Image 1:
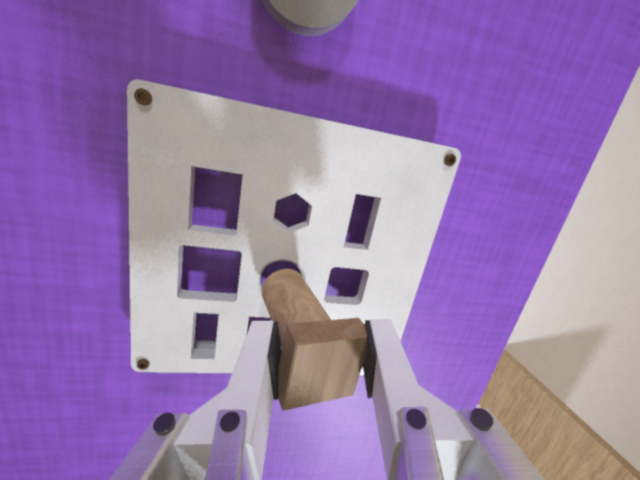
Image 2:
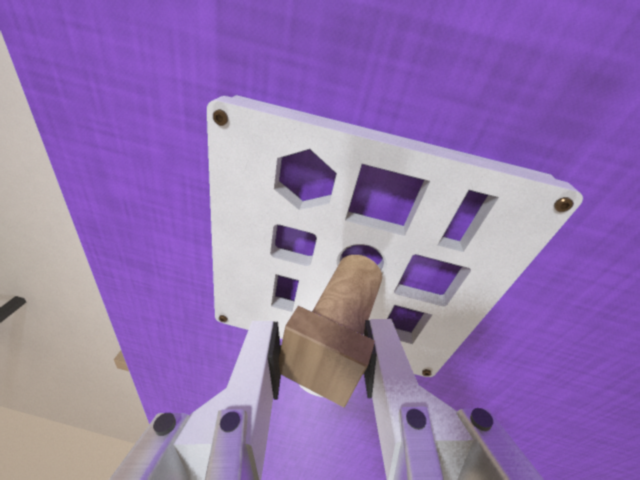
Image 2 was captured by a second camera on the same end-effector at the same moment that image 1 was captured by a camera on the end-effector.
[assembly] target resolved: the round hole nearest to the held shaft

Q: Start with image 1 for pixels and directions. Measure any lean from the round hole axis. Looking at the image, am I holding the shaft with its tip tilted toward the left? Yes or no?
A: Yes
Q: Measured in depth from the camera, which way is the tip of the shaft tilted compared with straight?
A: Toward the camera
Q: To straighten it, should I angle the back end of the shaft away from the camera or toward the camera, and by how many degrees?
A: Toward the camera, 5 degrees
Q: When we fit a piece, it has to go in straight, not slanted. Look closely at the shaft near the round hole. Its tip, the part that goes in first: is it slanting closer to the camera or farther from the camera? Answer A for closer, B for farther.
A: A
